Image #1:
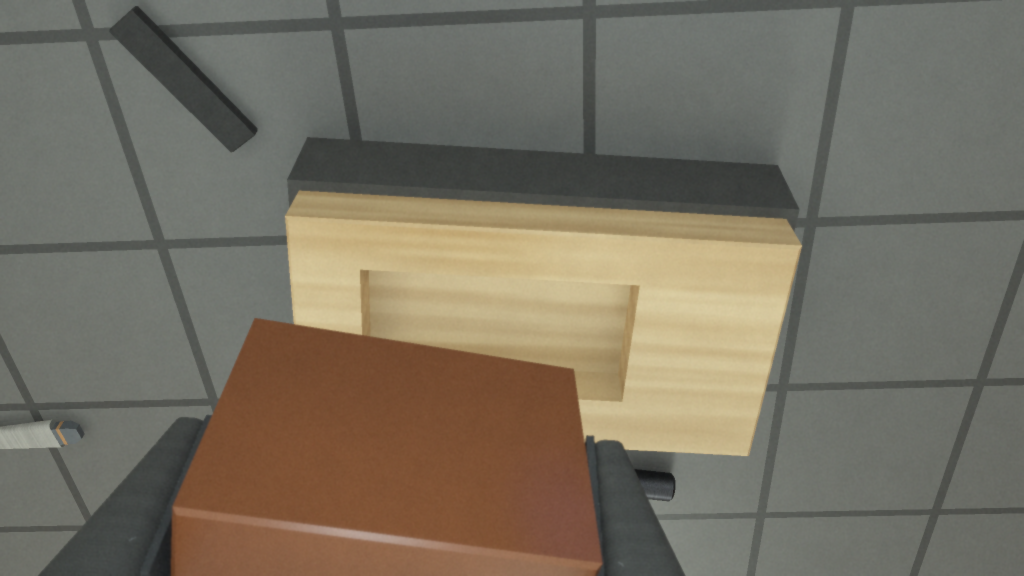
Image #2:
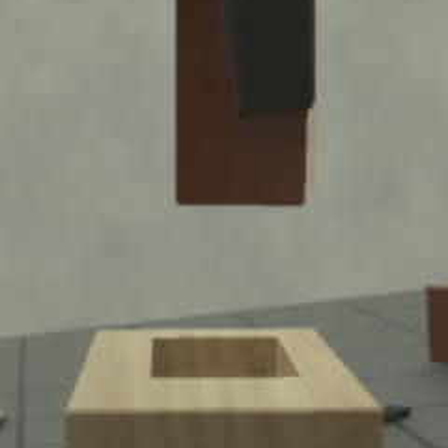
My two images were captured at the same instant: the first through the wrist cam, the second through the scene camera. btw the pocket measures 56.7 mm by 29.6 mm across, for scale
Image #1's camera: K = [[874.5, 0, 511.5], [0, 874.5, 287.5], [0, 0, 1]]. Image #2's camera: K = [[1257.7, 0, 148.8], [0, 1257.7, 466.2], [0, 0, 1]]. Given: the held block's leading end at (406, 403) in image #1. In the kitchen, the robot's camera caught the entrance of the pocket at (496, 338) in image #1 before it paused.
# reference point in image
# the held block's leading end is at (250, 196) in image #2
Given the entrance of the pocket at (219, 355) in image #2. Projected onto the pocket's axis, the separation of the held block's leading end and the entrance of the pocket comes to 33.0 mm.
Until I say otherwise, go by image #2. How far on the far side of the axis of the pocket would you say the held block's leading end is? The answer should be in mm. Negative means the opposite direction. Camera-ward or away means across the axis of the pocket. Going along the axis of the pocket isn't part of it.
15

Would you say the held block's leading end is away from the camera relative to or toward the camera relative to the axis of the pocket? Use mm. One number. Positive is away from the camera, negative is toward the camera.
15

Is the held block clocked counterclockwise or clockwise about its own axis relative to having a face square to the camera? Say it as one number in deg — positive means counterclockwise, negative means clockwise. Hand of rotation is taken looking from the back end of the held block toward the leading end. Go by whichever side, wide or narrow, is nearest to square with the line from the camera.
-5

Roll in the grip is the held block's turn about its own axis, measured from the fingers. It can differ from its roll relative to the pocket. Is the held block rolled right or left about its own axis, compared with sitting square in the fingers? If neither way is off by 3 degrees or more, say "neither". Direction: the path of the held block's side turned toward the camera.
Left

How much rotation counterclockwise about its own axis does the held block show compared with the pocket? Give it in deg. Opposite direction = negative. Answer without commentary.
-9
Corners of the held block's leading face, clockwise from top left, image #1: (259, 319), (568, 369), (536, 477), (250, 436)
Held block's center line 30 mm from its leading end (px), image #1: (389, 532)
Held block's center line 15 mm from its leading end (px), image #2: (252, 126)
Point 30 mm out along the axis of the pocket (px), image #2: (220, 213)
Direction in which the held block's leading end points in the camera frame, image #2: [0.00, 0.96, 0.28]
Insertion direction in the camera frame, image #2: [0.01, 0.97, 0.24]
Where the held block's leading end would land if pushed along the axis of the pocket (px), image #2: (249, 345)
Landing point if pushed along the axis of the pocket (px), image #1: (425, 304)

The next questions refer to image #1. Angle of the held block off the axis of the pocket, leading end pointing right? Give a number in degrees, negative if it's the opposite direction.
-2

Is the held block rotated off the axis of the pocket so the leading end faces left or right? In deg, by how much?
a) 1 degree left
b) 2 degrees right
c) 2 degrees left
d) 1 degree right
c
